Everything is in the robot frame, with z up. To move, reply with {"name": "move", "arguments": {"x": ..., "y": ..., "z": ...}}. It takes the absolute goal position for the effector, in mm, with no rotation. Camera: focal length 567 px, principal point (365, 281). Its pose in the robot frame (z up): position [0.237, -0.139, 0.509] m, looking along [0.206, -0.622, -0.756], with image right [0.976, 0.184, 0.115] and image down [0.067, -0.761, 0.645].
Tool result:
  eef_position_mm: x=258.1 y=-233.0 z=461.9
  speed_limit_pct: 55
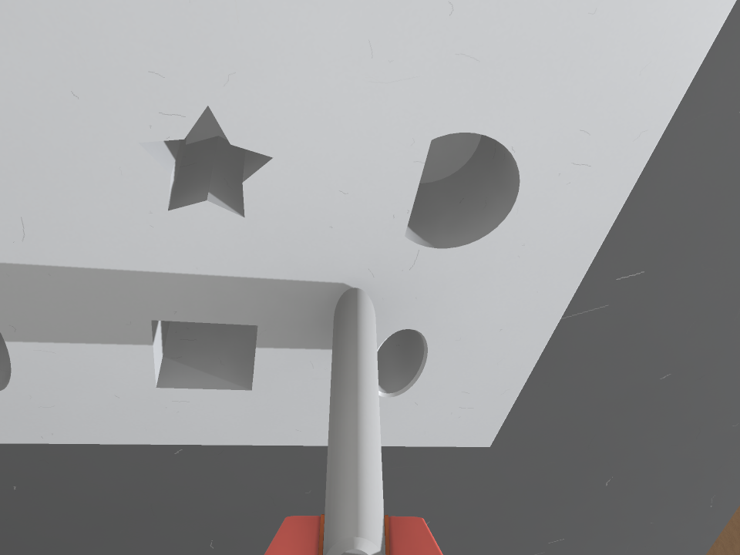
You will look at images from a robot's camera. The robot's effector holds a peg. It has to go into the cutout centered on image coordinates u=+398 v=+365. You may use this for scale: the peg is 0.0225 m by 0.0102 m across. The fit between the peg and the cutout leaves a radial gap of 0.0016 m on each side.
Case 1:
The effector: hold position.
{"name": "move", "arguments": {"x": 258.1, "y": -233.0, "z": 461.9}}

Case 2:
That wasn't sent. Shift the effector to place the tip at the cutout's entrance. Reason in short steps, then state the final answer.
Now at x=258.1 y=-233.0 z=461.9
Move by x=14.7 y=-16.1 z=-0.7
x: 258.1 + 14.7 = 272.8
y: -233.0 - 16.1 = -249.1
z: 461.9 - 0.7 = 461.2
=> {"name": "move", "arguments": {"x": 272.8, "y": -249.1, "z": 461.2}}
